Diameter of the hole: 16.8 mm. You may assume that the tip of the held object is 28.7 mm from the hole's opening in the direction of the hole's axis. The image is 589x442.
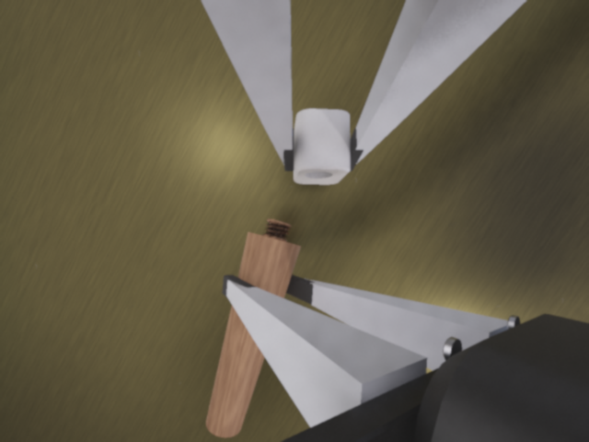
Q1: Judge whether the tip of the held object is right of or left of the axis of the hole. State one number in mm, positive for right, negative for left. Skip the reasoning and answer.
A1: -23.9

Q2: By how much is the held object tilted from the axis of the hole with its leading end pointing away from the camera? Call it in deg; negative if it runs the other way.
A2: +2

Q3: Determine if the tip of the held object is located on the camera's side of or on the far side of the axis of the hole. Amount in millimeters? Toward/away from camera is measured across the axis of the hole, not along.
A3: Hard to tell from this view: somewhere between 5.0 mm to the camera's side and 5.0 mm to the far side. A closer look or another angle would help.

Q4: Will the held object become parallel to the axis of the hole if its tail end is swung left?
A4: no
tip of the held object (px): (279, 222)
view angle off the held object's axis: 85 degrees
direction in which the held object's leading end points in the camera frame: [0.26, -0.96, 0.10]
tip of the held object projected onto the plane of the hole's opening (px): (279, 175)
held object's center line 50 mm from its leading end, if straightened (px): (278, 305)
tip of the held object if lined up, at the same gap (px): (318, 222)
